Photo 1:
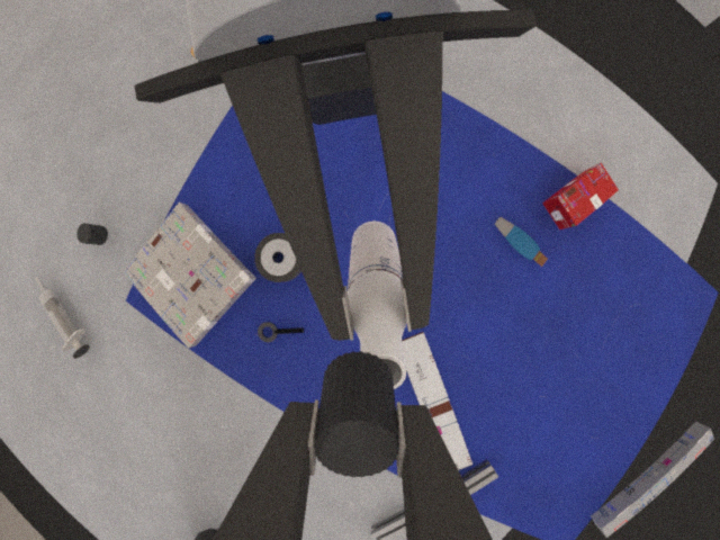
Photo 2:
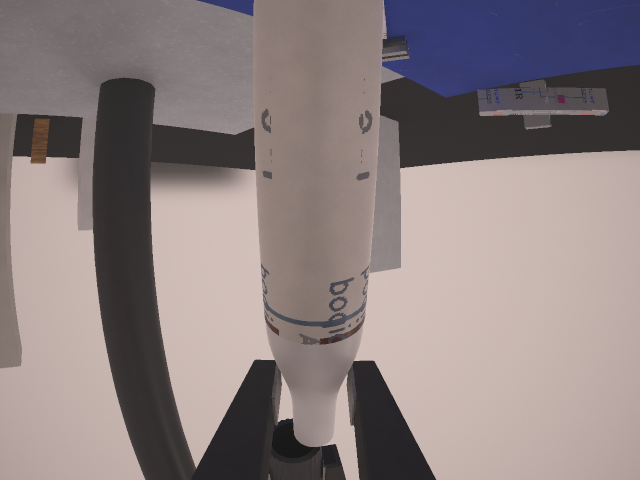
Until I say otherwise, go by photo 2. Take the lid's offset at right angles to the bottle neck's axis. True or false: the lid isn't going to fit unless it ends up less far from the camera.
False
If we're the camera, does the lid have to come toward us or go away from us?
away from us
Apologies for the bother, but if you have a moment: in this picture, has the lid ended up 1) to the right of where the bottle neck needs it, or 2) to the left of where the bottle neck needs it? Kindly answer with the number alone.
2
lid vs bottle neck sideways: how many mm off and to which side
7.2 mm, left
